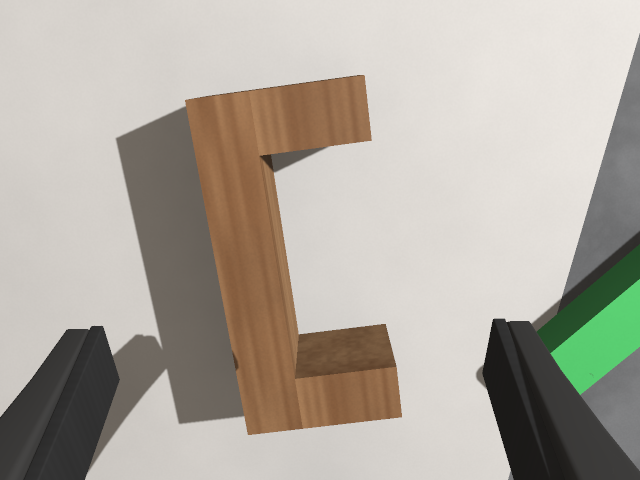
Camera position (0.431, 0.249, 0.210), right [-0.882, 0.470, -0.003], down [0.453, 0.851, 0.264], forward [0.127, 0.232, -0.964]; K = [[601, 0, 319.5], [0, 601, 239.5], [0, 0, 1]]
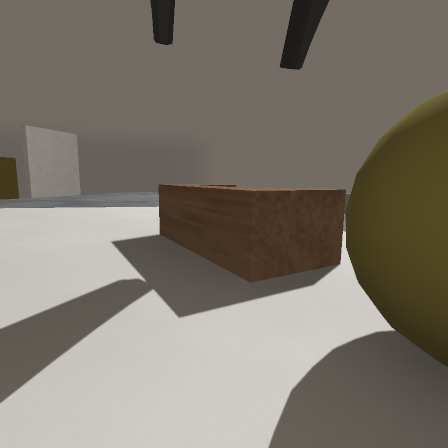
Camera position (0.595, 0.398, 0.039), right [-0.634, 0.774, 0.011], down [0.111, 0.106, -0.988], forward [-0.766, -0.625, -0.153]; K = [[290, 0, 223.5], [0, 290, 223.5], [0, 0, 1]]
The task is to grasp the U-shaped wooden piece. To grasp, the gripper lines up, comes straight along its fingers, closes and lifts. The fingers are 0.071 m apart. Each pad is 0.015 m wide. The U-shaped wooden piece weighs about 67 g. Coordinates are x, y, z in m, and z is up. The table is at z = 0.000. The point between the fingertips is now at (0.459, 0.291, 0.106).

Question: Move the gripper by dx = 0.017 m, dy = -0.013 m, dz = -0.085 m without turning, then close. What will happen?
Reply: It's held firmly, and lifts cleanly.

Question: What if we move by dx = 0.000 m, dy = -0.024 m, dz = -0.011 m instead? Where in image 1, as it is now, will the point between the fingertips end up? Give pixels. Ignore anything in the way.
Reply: (242, 225)

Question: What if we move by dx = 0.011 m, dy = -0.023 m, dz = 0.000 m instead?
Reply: (186, 270)

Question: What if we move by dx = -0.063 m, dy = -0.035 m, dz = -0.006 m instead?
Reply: (525, 13)

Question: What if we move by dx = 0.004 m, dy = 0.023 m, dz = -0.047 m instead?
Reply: (333, 345)

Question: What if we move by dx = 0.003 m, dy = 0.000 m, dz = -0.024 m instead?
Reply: (290, 308)

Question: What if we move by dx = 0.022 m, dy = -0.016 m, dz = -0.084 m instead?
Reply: (224, 224)

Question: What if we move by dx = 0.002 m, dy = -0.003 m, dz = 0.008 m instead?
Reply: (278, 360)
